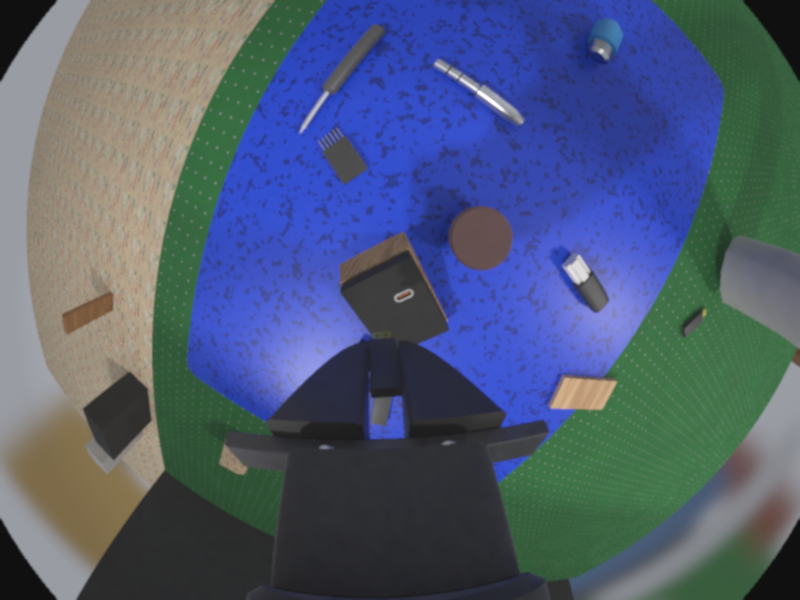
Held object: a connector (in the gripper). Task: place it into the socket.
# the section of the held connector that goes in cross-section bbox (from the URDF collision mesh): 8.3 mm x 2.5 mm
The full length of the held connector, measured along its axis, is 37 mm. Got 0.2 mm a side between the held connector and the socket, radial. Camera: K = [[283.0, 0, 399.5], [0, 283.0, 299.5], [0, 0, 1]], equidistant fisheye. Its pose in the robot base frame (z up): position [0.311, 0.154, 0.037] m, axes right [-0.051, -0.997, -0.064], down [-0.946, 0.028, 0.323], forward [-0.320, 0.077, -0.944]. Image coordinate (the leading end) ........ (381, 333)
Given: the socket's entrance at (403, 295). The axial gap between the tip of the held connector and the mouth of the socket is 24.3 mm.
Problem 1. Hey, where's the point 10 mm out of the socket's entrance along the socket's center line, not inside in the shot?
(405, 306)

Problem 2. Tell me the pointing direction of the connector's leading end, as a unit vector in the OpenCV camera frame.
[-0.11, -0.49, 0.87]

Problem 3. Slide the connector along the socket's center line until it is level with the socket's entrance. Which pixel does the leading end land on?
(381, 304)

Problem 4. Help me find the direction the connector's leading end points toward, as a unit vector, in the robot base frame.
[0.19, 0.16, -0.97]

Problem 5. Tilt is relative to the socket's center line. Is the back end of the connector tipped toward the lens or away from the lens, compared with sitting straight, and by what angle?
Toward the lens, 3°

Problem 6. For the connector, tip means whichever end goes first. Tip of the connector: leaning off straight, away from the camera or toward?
Away

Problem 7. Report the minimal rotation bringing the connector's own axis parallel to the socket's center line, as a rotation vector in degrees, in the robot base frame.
[-3, -3, -1]

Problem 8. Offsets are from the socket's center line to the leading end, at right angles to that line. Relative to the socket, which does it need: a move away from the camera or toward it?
toward

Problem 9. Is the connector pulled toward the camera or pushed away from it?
pushed

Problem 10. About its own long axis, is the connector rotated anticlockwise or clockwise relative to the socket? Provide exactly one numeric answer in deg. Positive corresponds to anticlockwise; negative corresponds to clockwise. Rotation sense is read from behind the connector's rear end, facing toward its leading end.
-28

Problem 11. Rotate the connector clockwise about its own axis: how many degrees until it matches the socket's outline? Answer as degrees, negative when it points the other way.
-28

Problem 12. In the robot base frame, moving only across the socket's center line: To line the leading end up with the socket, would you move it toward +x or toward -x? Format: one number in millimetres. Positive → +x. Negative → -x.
5

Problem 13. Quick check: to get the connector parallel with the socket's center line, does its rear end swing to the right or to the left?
Left
